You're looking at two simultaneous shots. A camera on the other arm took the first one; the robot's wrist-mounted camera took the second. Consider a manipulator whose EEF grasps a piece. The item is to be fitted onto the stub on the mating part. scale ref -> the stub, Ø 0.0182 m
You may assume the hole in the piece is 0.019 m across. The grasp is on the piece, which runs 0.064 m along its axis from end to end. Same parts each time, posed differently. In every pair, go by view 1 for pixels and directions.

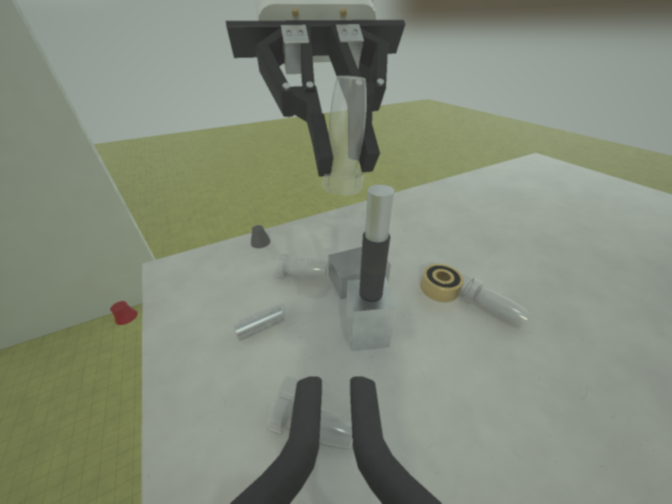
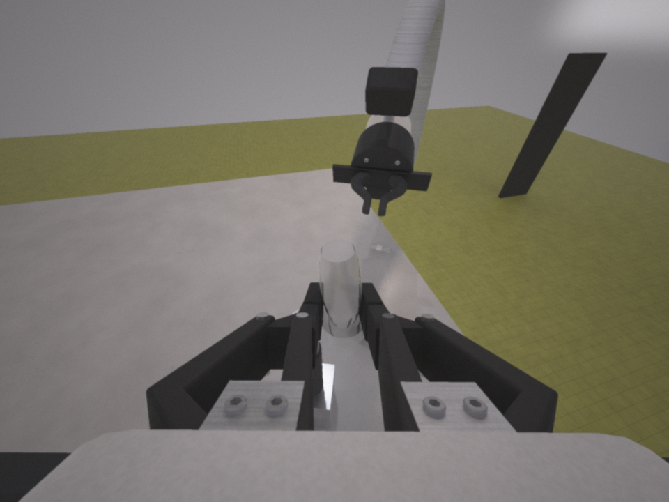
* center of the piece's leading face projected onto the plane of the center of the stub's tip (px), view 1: [341, 190]
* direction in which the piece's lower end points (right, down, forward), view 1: [-0.07, 0.80, 0.60]

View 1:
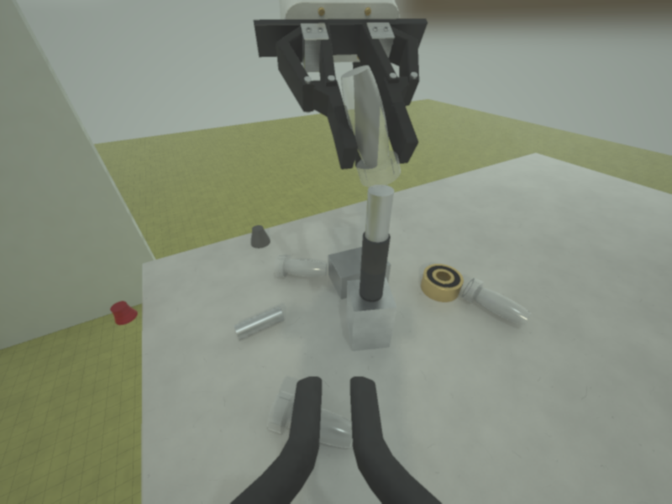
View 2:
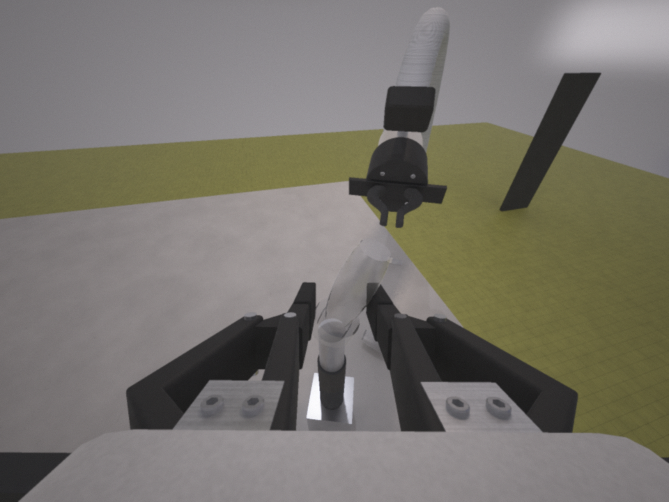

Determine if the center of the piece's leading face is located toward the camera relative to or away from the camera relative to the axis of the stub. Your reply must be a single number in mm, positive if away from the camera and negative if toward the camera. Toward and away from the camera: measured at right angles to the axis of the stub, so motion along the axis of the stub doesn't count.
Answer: 3.4
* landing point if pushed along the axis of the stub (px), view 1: [379, 188]
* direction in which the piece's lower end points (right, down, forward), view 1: [0.32, 0.70, 0.64]

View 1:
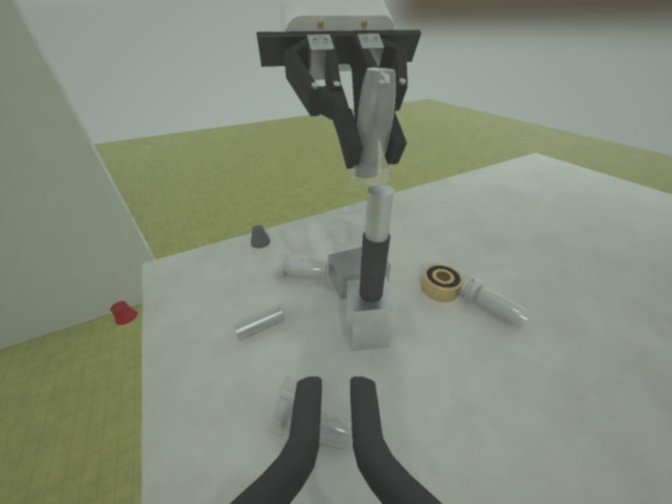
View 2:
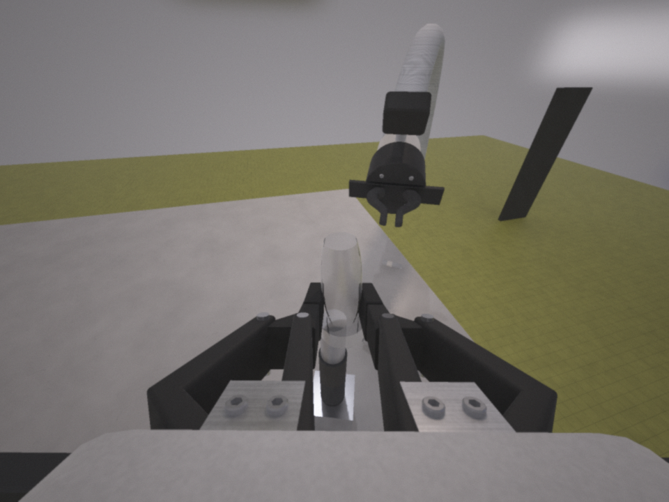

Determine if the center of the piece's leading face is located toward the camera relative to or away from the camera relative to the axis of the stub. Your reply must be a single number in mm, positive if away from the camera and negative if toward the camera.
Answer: 8.1
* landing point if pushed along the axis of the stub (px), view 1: [368, 184]
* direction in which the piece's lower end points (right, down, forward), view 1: [-0.04, 0.78, 0.63]

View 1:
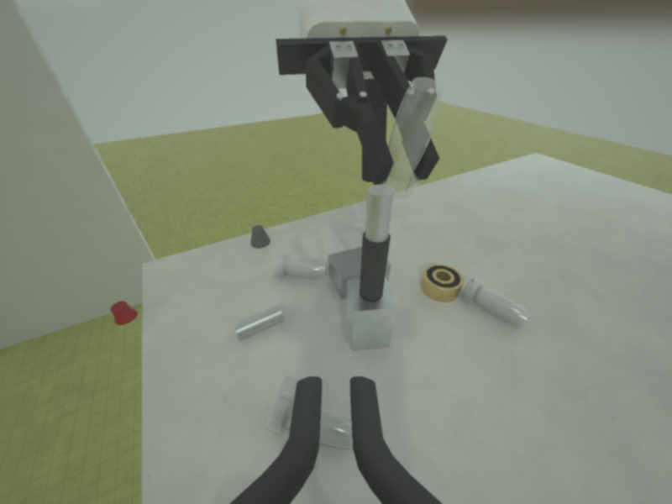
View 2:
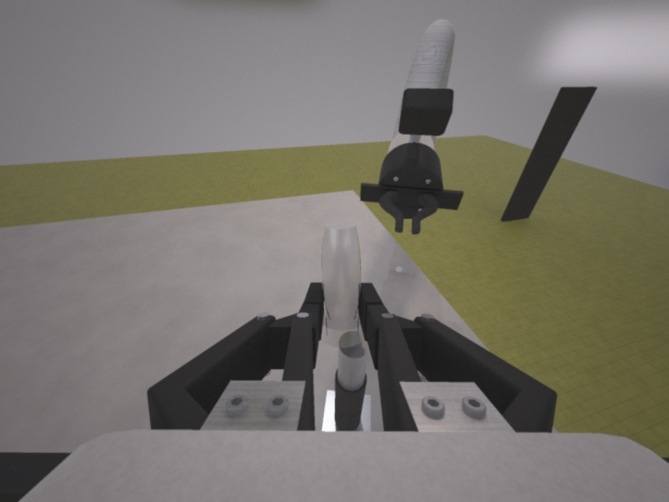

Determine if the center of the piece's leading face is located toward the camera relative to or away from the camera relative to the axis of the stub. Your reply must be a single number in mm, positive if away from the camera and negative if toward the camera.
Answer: -1.4
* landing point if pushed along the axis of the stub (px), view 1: [392, 192]
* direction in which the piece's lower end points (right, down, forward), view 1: [-0.09, 0.57, 0.82]

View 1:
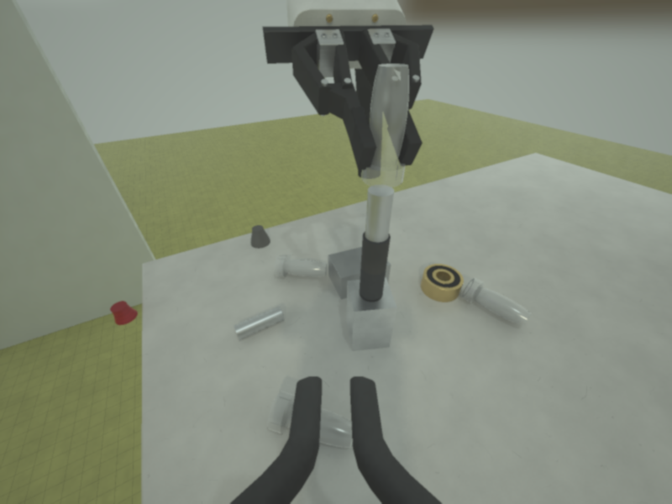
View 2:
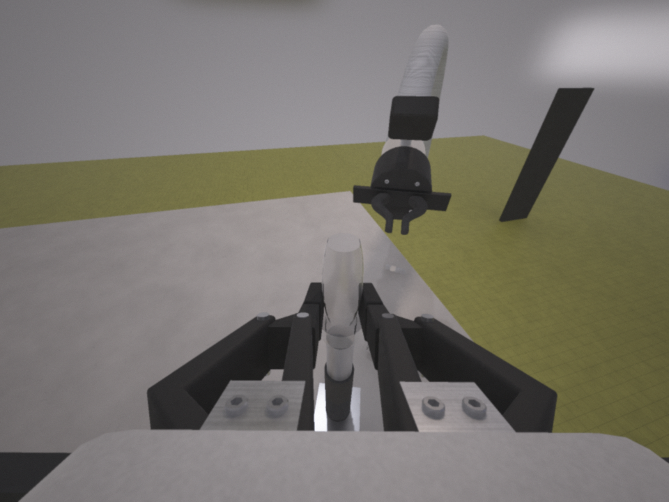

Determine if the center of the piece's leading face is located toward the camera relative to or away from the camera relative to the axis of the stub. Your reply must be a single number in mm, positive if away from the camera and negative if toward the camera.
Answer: 0.0
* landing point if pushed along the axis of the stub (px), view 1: [380, 190]
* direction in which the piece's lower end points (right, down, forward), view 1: [0.01, 0.78, 0.62]
